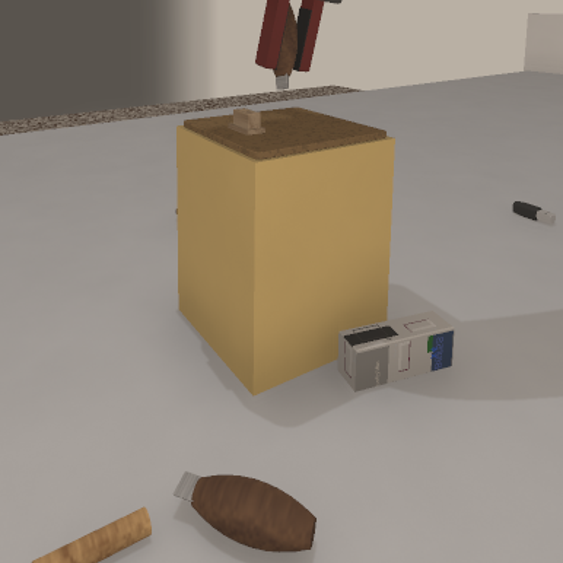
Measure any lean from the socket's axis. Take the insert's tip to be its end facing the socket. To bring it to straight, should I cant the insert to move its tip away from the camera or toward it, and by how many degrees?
Tip away from the camera, 16°
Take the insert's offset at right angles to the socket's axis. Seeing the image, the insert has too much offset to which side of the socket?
The right
